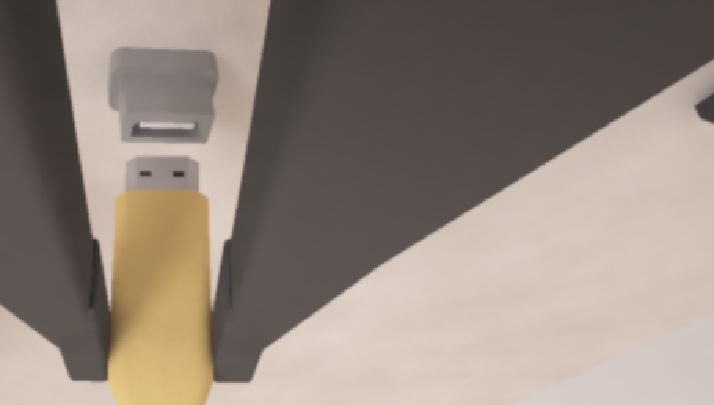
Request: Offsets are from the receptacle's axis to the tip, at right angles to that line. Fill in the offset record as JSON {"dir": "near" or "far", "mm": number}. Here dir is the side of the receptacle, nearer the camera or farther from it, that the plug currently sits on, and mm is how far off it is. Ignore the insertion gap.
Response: {"dir": "near", "mm": 5}
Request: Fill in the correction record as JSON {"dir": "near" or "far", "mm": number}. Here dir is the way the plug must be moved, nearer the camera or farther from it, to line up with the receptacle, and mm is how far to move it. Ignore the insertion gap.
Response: {"dir": "far", "mm": 5}
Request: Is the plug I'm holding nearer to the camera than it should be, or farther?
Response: It's nearer than it should be.
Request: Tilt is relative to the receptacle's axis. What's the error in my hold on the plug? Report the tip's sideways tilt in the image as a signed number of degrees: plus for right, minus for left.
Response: 6°
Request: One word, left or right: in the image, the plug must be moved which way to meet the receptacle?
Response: right
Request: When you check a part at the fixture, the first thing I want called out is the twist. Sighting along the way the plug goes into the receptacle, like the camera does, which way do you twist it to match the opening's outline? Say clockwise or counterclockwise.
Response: clockwise
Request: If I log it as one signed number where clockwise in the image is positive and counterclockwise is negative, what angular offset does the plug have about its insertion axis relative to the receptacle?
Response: -8°
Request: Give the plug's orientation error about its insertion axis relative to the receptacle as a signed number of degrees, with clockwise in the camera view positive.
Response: -8°
